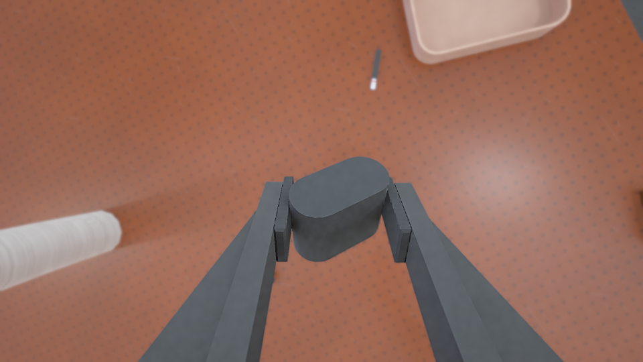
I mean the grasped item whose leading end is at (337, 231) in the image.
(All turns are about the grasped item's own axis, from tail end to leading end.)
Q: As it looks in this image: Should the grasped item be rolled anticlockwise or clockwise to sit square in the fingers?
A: Clockwise
